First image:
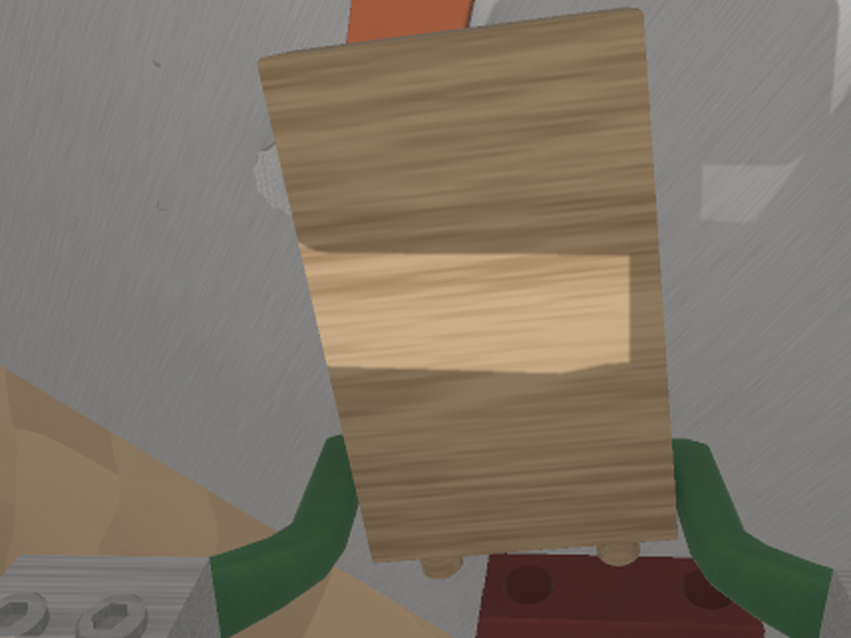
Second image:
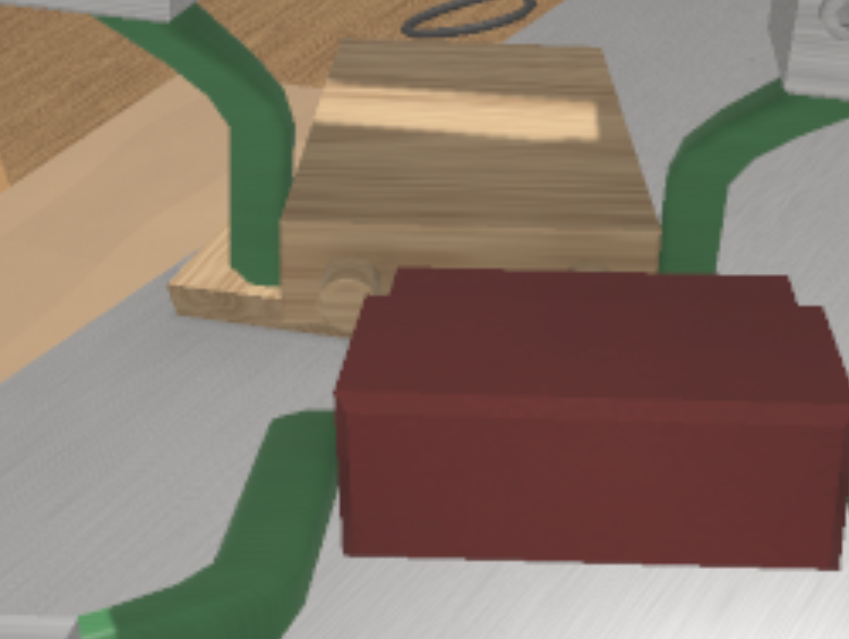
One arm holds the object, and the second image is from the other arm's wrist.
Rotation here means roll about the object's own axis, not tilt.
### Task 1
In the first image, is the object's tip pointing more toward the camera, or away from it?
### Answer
away
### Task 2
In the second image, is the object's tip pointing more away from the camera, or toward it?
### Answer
toward
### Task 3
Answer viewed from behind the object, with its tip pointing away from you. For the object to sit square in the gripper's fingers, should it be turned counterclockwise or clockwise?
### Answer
counterclockwise
